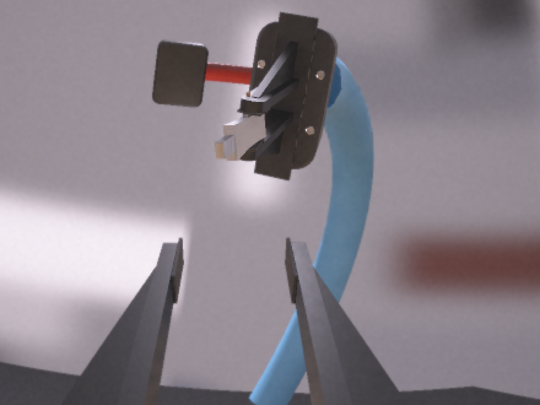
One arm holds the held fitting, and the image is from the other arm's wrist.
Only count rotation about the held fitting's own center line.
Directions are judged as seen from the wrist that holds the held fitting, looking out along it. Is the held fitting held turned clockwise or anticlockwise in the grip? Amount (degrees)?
14 degrees clockwise

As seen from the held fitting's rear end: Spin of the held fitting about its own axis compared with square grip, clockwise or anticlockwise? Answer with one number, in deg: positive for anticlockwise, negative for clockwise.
-14

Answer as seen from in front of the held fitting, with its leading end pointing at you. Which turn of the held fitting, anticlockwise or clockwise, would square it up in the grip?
clockwise
